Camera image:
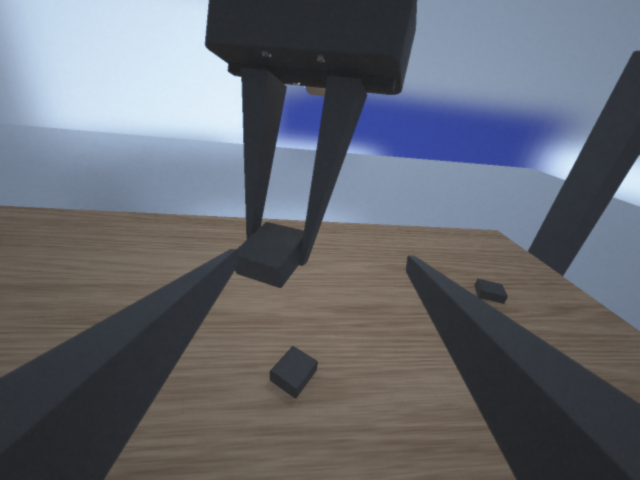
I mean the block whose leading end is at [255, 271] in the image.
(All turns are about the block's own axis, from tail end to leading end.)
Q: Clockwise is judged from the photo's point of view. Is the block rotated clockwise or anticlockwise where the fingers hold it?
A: Anticlockwise
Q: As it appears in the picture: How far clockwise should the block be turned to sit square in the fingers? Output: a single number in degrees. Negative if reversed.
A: 5
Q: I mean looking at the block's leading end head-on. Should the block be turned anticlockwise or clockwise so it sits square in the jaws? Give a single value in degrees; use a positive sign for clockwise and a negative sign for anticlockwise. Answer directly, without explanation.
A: 5
